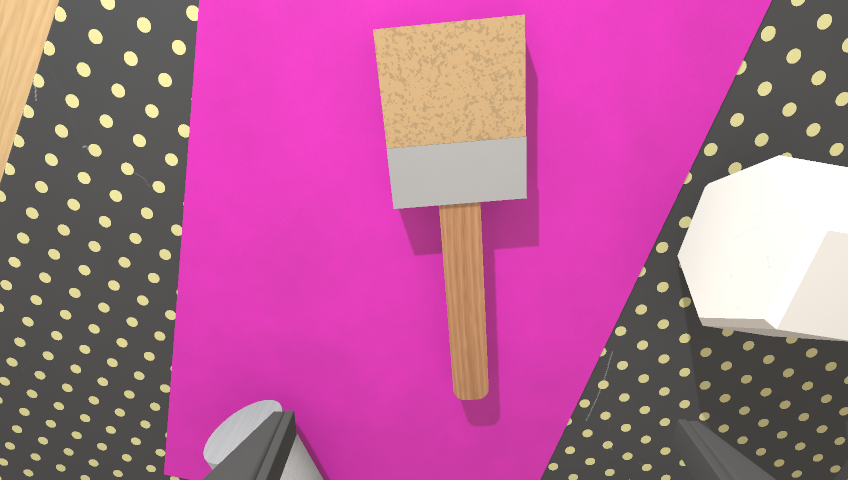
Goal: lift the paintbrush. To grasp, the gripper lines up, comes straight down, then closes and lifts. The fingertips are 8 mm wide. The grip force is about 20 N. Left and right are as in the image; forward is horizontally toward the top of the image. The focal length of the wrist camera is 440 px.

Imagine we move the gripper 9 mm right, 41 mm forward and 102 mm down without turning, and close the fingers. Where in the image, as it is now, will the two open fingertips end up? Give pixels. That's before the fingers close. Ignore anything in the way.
(373, 172) and (589, 177)

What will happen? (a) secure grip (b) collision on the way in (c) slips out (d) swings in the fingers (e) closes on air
a
